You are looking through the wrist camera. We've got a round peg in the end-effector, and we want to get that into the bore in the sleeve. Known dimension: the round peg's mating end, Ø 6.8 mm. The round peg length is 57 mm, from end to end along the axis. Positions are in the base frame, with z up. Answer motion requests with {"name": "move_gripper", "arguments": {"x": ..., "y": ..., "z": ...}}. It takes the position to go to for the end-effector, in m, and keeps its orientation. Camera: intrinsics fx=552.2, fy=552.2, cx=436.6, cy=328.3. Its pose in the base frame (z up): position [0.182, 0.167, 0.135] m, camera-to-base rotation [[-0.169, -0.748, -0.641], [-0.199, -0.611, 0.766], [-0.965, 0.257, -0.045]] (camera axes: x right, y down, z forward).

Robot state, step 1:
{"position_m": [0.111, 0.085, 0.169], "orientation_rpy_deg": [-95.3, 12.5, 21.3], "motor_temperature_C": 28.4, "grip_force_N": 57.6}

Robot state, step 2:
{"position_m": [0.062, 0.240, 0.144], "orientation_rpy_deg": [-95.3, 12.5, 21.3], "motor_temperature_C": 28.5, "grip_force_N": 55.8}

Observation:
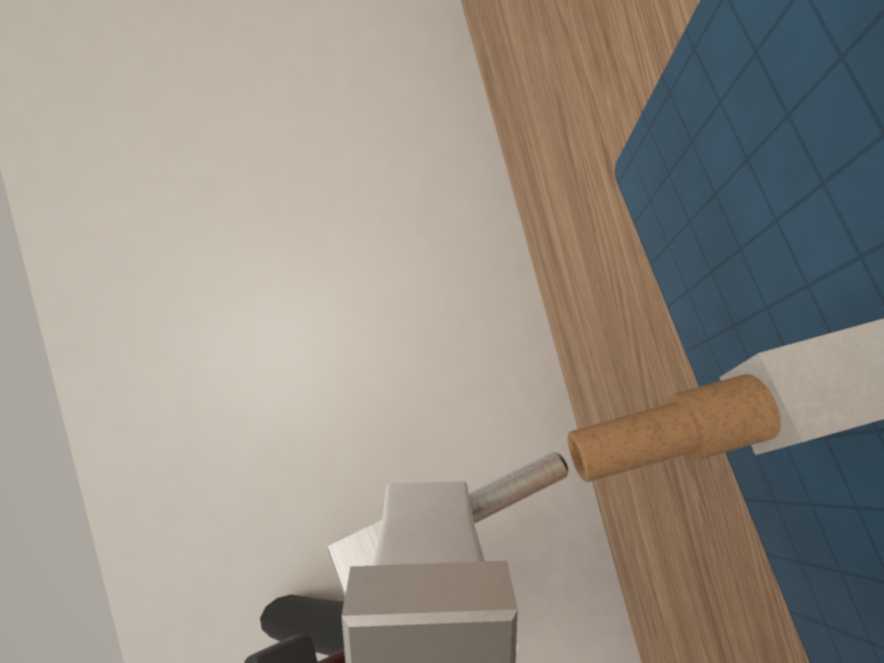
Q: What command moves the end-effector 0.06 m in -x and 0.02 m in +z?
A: {"name": "move_gripper", "arguments": {"x": 0.002, "y": 0.240, "z": 0.164}}
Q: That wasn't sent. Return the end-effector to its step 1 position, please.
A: {"name": "move_gripper", "arguments": {"x": 0.111, "y": 0.085, "z": 0.169}}
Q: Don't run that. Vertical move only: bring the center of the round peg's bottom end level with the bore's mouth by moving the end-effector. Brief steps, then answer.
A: Now at [0.062, 0.240, 0.144]
Move by [0.000, 0.000, -0.004]
x: 0.062 + 0.000 = 0.062
y: 0.240 + 0.000 = 0.240
z: 0.144 - 0.004 = 0.140
=> {"name": "move_gripper", "arguments": {"x": 0.062, "y": 0.240, "z": 0.140}}
